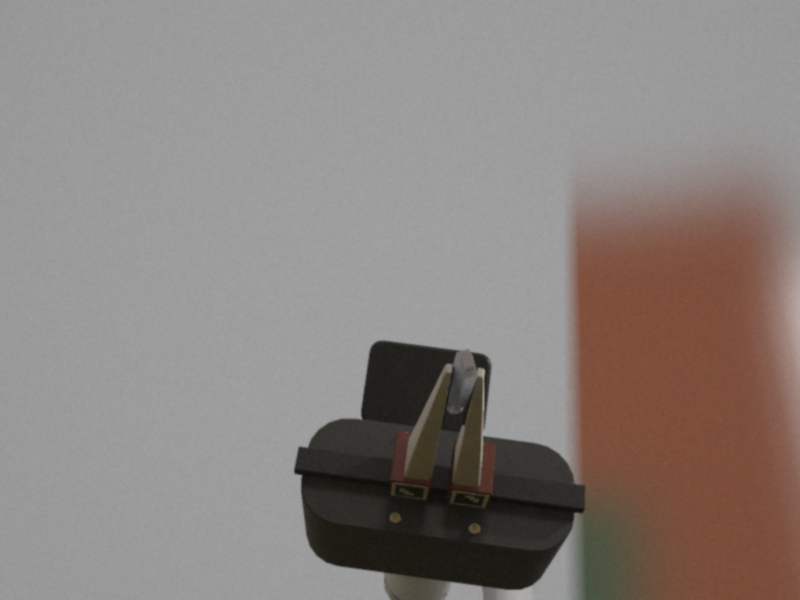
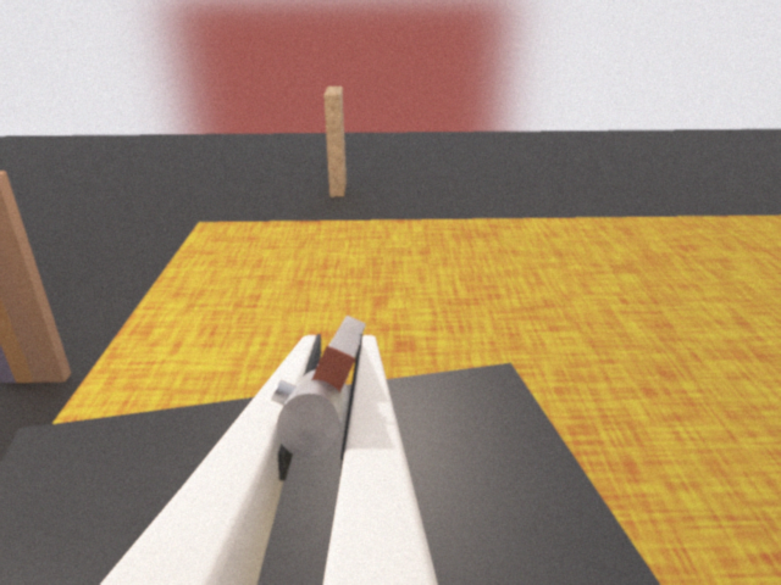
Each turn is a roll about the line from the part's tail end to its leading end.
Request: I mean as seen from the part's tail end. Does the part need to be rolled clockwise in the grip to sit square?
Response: No
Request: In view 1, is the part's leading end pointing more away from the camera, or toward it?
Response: Toward
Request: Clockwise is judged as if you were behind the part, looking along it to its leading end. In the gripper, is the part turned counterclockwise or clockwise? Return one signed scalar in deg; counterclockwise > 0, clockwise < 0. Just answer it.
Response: -24
